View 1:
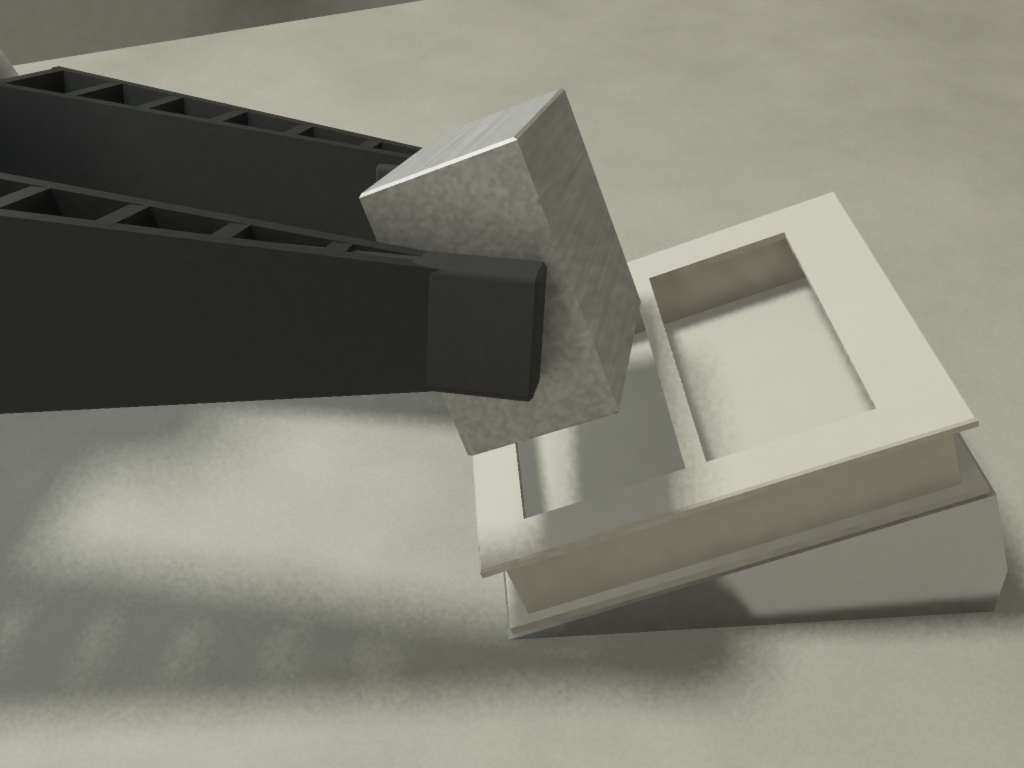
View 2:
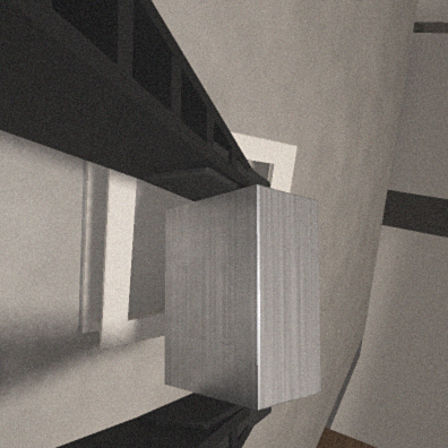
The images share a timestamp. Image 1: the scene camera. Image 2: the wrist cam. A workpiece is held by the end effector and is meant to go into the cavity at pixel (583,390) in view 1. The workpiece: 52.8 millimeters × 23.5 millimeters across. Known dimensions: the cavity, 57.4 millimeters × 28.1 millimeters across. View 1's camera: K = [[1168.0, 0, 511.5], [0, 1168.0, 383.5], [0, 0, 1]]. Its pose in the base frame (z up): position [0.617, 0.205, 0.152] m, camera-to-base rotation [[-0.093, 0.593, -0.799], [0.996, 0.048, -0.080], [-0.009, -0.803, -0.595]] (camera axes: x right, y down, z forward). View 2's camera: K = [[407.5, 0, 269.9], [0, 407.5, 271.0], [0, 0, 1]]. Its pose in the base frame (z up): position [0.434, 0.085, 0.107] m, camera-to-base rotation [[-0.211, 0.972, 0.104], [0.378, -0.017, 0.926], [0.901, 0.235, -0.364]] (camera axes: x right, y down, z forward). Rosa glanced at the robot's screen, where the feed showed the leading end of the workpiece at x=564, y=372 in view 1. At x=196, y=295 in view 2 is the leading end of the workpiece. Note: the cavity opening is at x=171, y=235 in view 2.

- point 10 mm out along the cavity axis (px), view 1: x=566, y=348
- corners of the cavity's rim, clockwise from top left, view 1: x=502, y=328, x=632, y=283, x=685, y=468, x=523, y=519
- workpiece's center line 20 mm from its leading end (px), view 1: x=521, y=260
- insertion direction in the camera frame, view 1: [0.34, 0.74, 0.58]
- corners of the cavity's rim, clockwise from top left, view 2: x=139, y=142, x=213, y=154, x=196, y=308, x=127, y=320
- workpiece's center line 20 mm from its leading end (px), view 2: x=237, y=295
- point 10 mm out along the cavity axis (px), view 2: x=188, y=242
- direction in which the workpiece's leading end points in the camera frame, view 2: [-0.71, 0.05, 0.70]
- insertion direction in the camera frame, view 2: [-0.72, -0.28, 0.64]
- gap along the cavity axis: 16.9 mm
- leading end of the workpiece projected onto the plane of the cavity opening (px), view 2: x=167, y=280
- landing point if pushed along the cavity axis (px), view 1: x=595, y=445
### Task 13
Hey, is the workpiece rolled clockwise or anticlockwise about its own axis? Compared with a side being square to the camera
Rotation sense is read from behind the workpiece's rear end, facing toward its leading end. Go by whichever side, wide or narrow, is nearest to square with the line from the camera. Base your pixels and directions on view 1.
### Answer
clockwise
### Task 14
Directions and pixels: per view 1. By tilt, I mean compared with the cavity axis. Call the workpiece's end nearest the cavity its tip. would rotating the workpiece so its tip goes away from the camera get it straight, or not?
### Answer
yes
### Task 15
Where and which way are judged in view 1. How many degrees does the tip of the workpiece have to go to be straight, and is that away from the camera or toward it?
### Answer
19°, away from the camera
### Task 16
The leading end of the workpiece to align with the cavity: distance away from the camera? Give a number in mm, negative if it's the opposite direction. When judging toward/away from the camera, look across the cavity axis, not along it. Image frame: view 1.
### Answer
16.0
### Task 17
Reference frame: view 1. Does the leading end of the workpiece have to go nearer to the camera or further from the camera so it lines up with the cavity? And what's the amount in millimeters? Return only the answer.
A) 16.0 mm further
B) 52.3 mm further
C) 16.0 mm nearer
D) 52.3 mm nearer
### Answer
A
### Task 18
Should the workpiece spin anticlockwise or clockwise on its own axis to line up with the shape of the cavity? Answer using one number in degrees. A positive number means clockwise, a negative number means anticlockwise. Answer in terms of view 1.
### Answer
-7
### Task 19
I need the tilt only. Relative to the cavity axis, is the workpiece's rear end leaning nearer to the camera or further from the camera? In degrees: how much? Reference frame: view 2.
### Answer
9° nearer
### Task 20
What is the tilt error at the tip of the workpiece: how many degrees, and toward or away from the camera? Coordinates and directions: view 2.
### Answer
9° away from the camera
